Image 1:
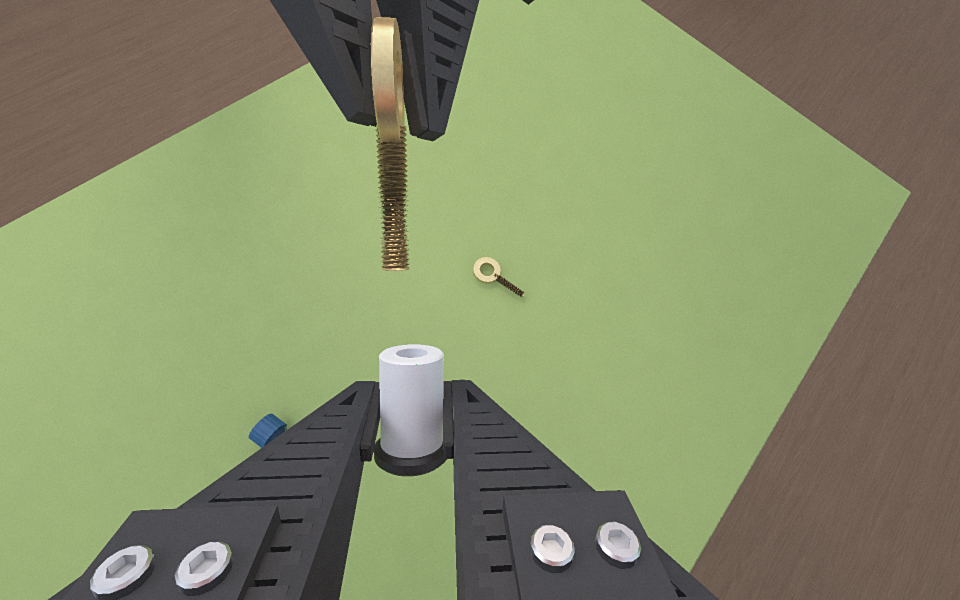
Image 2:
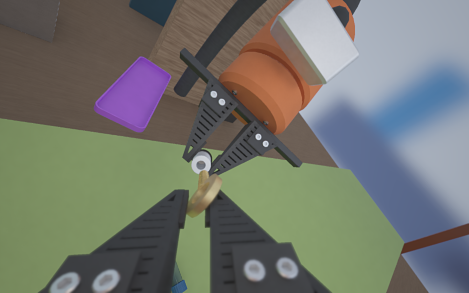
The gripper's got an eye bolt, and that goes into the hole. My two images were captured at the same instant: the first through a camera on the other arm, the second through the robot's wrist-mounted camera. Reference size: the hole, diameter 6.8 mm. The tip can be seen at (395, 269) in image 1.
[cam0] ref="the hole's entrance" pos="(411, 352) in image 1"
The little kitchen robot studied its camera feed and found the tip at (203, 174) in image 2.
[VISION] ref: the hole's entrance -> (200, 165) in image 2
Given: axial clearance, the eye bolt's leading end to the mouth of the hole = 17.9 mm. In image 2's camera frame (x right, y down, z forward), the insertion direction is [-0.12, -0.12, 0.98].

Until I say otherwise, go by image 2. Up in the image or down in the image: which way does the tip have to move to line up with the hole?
up

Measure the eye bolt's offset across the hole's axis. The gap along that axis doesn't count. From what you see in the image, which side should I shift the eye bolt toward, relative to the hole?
The left

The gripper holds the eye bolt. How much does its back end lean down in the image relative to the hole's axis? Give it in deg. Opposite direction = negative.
0
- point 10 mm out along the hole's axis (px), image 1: (411, 307)
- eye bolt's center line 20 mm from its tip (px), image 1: (392, 167)
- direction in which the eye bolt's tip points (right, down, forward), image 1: [-0.01, 0.98, 0.19]
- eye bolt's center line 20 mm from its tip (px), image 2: (203, 184)
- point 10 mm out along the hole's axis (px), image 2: (200, 168)
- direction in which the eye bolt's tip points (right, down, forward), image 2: [-0.15, -0.12, 0.98]
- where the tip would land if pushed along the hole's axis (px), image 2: (204, 167)
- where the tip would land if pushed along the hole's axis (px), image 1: (396, 353)

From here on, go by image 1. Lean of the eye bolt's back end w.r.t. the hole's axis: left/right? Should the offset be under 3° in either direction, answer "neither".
neither
